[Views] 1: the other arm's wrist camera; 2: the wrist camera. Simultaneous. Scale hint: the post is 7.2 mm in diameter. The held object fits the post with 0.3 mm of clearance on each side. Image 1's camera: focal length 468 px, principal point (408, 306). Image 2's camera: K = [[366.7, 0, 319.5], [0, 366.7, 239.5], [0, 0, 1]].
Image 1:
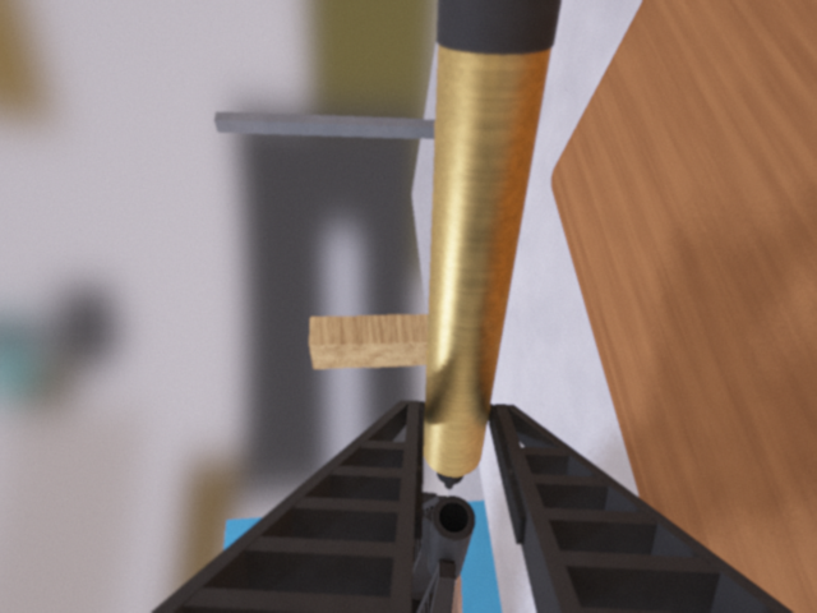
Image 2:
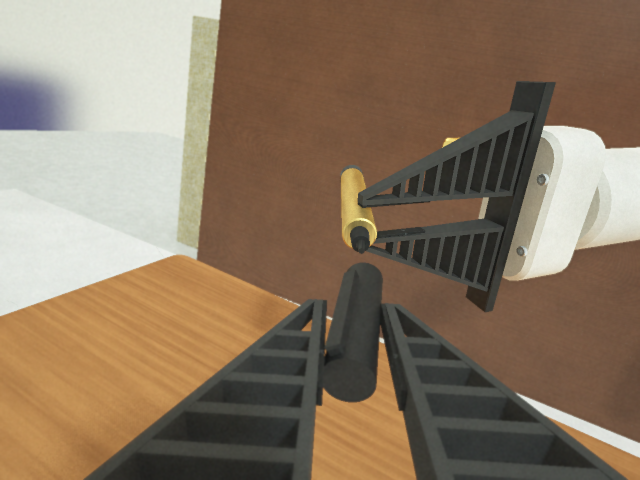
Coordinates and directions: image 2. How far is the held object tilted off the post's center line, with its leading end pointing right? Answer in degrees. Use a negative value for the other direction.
8
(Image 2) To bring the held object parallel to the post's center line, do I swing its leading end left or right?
left
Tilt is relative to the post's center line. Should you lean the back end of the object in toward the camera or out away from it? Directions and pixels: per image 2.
away
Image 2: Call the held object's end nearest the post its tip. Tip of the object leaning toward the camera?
No
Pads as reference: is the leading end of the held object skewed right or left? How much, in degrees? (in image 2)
right, 8°
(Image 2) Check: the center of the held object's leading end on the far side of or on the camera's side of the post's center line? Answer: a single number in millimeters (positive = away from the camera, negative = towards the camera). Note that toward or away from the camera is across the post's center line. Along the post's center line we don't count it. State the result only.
2.0
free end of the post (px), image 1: (448, 485)
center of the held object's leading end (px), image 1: (453, 517)
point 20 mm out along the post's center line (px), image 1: (444, 526)
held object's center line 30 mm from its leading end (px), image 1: (446, 552)
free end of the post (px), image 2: (361, 250)
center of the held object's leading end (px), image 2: (363, 278)
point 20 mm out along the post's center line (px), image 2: (365, 280)
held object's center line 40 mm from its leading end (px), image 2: (349, 373)
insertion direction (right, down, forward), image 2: [0.04, -0.41, 0.91]
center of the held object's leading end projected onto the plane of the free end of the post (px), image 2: (361, 256)
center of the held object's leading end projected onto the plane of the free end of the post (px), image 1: (457, 485)
